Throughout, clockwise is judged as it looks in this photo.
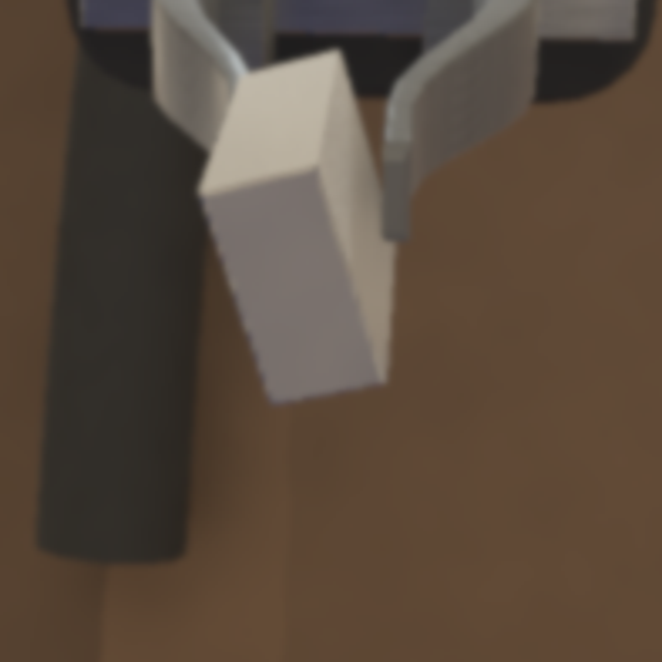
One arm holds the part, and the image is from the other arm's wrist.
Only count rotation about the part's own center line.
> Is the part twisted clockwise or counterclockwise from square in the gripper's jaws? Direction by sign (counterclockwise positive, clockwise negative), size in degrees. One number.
16.9
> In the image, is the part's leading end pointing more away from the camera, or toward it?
toward
